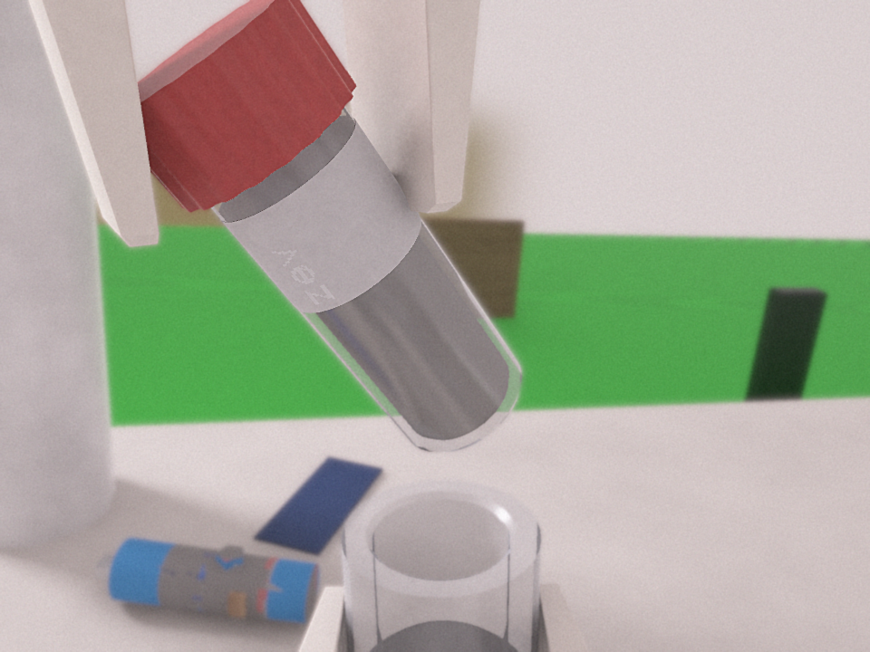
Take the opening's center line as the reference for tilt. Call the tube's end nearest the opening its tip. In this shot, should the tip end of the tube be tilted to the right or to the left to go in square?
It should be tilted to the left.
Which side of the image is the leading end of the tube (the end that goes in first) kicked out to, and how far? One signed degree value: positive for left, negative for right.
-29°
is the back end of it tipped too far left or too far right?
left
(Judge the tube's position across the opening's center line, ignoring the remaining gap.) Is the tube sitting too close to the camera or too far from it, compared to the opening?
Too far
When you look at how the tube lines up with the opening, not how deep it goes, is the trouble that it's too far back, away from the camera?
Yes
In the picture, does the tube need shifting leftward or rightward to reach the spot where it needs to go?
It needs shifting leftward.
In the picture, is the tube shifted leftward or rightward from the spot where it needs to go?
It's shifted rightward.
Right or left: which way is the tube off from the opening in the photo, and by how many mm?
Right, 2.9 mm
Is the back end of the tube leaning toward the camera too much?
Yes
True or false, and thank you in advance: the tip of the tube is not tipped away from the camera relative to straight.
False
